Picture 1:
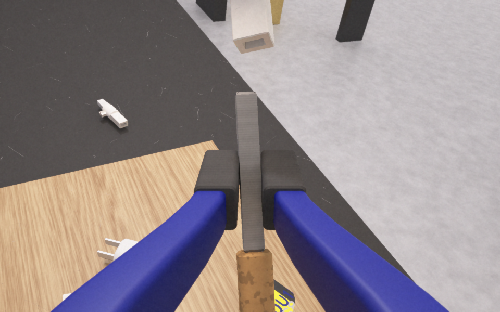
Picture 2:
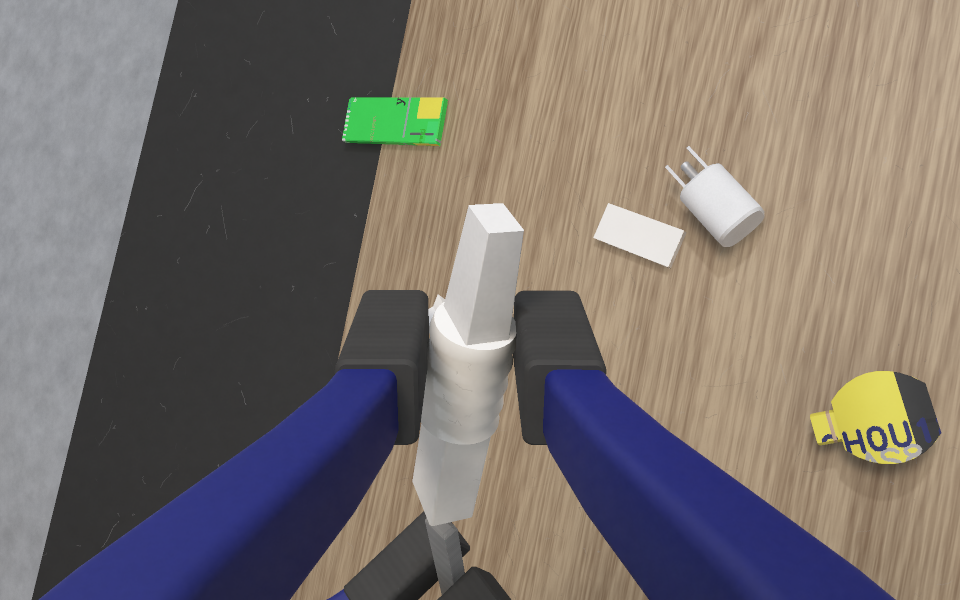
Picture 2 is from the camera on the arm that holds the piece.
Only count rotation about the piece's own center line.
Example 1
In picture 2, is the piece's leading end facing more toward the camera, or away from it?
away
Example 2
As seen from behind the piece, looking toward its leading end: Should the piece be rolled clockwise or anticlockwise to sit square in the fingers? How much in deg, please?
clockwise, 21°
